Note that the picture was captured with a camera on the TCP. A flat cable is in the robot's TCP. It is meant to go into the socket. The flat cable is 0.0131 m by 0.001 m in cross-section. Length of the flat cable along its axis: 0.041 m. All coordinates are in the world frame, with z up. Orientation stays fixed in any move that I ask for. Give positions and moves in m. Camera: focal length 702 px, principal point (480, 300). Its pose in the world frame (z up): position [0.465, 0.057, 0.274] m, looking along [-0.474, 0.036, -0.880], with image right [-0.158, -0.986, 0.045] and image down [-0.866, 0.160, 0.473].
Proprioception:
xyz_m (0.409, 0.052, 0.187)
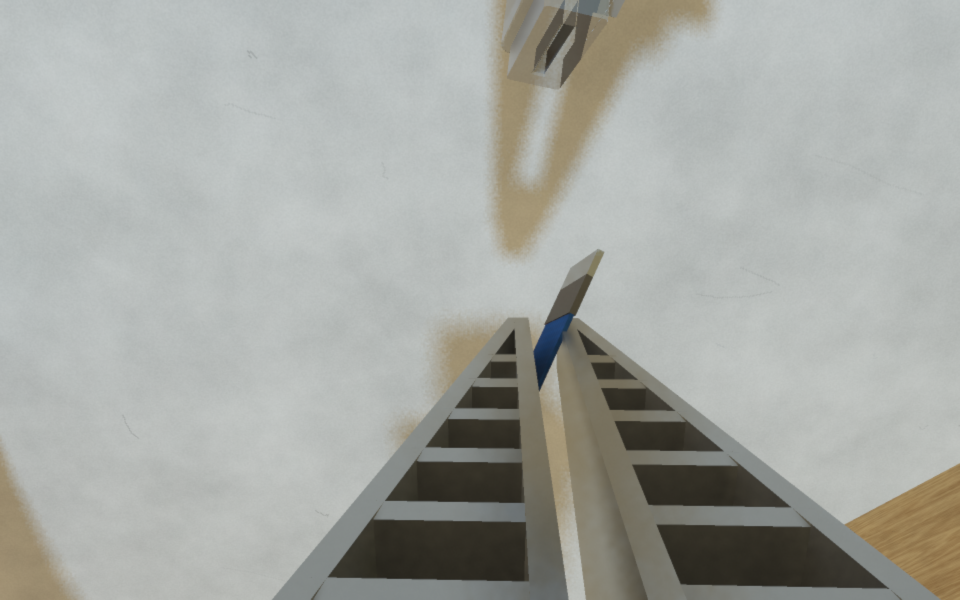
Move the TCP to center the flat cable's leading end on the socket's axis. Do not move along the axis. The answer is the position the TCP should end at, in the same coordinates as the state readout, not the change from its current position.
(0.418, 0.060, 0.194)
